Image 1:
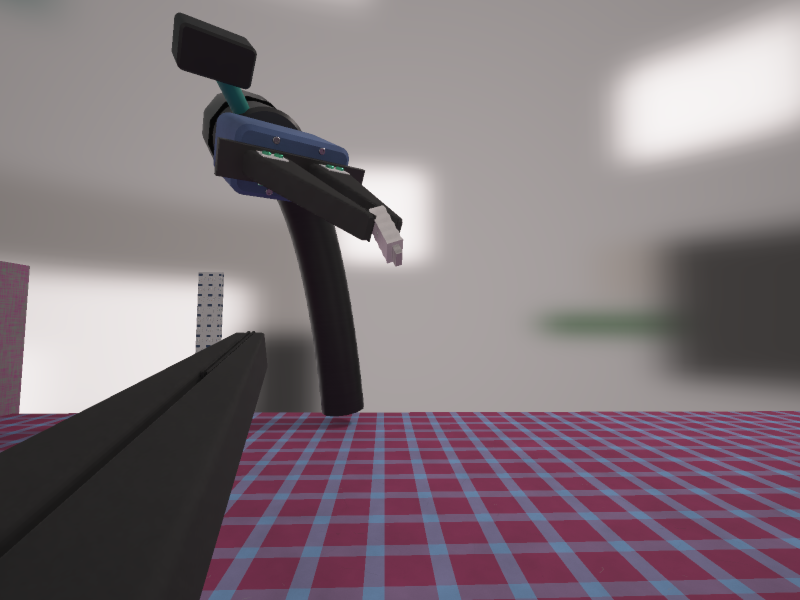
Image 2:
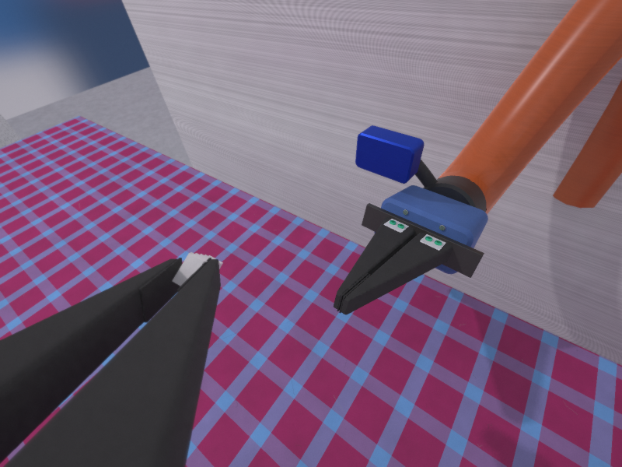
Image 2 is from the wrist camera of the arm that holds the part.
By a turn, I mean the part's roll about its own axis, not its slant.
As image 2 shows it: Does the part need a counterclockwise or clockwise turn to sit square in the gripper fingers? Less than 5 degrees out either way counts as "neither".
counterclockwise

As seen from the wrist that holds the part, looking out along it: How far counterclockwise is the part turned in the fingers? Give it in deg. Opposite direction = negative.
-28
